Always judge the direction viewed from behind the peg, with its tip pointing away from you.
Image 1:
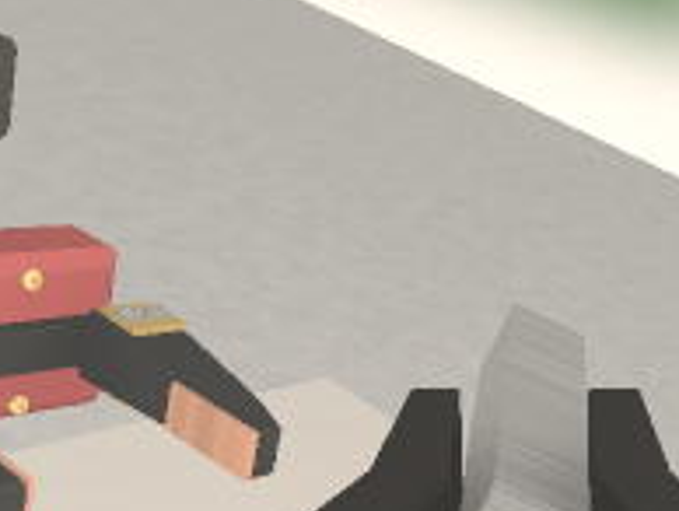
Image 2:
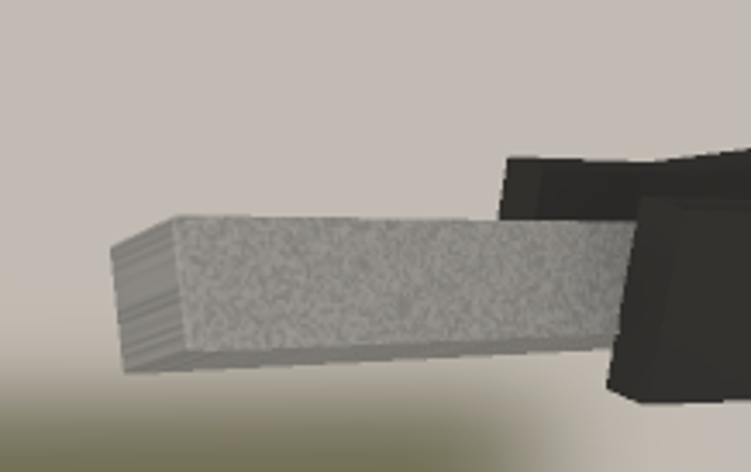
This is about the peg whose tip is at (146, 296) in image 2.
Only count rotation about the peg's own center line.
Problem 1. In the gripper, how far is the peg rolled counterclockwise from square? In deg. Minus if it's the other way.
-26
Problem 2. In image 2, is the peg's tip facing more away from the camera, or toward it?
toward
